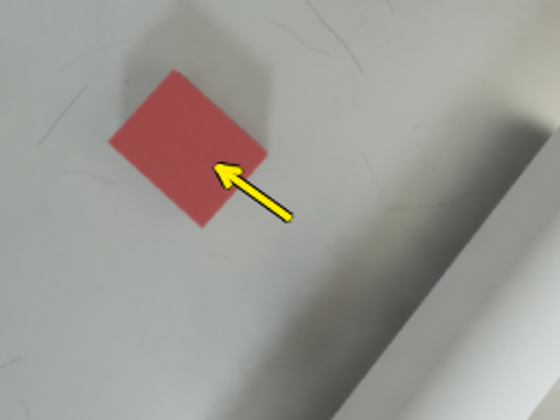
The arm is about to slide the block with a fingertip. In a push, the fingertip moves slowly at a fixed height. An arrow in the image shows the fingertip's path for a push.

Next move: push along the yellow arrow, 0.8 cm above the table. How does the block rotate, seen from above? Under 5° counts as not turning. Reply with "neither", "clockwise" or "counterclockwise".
neither
